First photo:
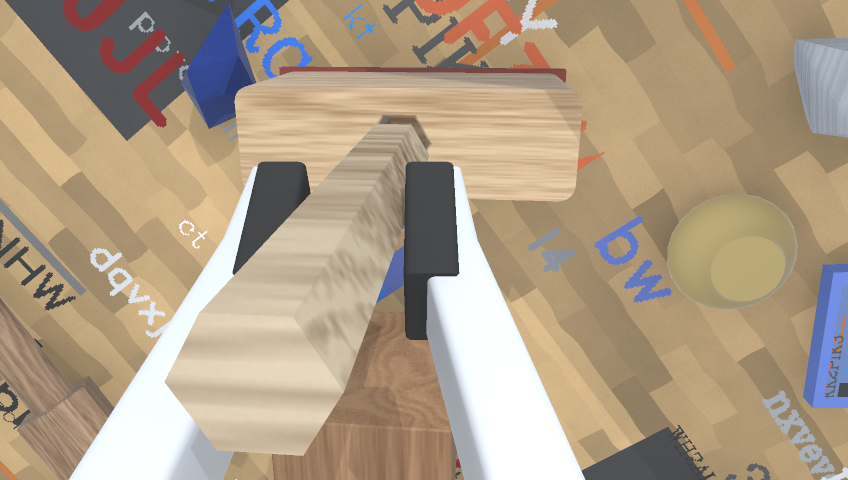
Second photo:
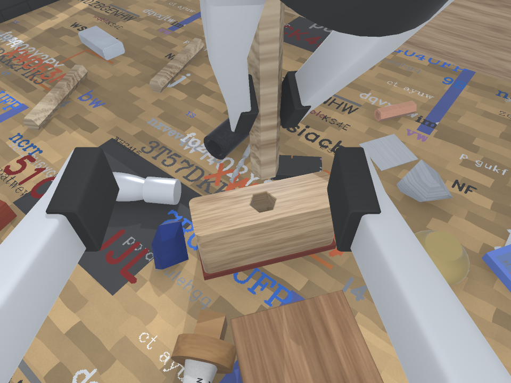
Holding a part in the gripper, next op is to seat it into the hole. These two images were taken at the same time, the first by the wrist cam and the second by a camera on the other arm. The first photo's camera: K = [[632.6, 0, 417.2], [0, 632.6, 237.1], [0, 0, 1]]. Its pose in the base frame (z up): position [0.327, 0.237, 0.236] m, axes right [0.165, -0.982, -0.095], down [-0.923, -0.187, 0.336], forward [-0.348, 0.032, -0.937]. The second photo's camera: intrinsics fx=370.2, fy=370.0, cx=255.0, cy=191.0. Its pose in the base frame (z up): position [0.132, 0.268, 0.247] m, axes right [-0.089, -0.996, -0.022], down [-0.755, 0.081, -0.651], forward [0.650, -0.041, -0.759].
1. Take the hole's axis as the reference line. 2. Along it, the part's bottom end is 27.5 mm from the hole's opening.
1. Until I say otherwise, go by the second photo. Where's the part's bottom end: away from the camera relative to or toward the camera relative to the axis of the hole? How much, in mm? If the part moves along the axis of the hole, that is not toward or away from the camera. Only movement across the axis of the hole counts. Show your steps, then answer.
The second photo: tip at (265, 169), hole at (263, 201)
The first photo: tip at (393, 154), hole at (398, 143)
Let g be the gap along the axis, d the offset away from the second photo's camera, and s the offset to the right in the second photo
s ≈ 1.4 mm
In the second photo it looks 19.8 mm out along the axis: 0.63 g + 0.78 d = 19.8
In the first photo it looks 3.0 mm out along the axis: 0.23 g - 0.93 d - 0.28 s = 3.0
Solving: g = 27.5 mm, d = 3.2 mm
Answer: 3.2 mm away

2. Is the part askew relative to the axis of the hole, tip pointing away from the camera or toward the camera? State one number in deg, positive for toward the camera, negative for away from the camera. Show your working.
Tip at (265, 169)
50 mm back along its center line: (264, 102)
If it were straight, that would be at (264, 102)
The difference has a component of 0.0 px toward the camera
At about 1.17 px/mm, that's 0.0 / 1.17 = 0.0 mm
Its rear end leans asin(0.0 / 50) = 0° that way
Answer: 0

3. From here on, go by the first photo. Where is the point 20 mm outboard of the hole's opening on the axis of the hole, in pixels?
(389, 158)

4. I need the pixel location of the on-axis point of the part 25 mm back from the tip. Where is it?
(378, 180)

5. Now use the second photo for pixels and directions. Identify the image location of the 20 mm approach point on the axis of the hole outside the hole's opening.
(262, 181)

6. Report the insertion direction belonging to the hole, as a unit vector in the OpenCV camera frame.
[0.02, 0.65, 0.76]

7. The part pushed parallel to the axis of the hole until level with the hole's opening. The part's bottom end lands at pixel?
(265, 198)

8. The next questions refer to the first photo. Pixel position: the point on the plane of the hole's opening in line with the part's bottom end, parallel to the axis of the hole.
(406, 134)
